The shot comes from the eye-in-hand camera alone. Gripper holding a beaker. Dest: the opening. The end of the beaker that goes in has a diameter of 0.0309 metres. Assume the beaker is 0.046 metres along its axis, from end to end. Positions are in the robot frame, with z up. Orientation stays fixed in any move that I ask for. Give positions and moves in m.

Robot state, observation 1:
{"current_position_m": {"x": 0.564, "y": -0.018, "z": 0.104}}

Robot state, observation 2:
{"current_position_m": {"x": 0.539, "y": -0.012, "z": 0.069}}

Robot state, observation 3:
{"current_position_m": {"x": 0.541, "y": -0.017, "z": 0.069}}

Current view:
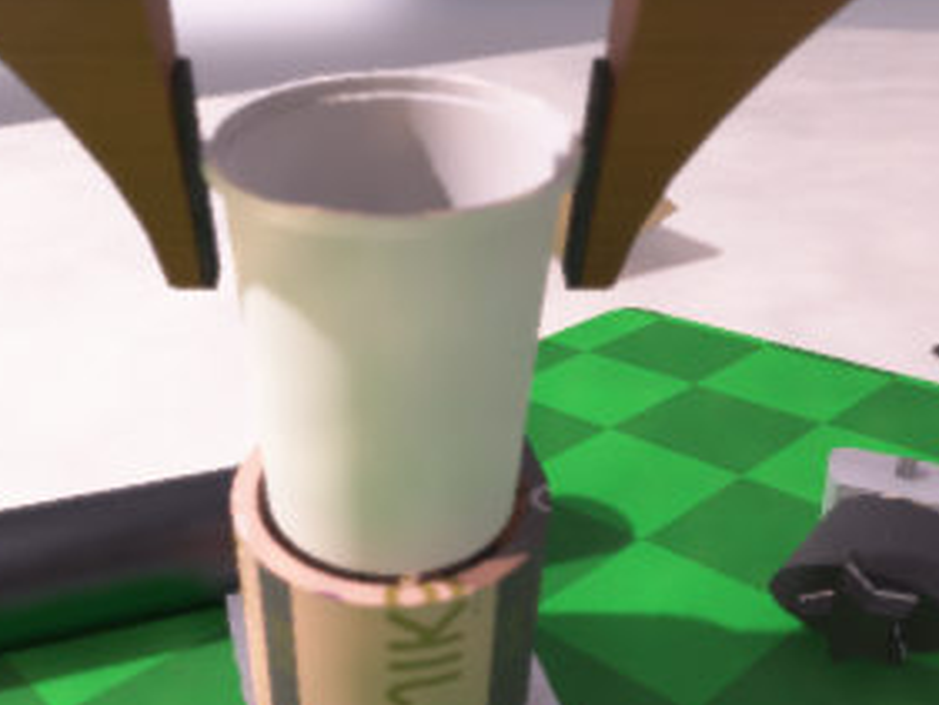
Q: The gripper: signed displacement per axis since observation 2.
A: {"x": 0.002, "y": -0.005, "z": 0.000}
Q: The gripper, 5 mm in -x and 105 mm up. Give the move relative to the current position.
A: {"x": -0.005, "y": 0.000, "z": 0.105}
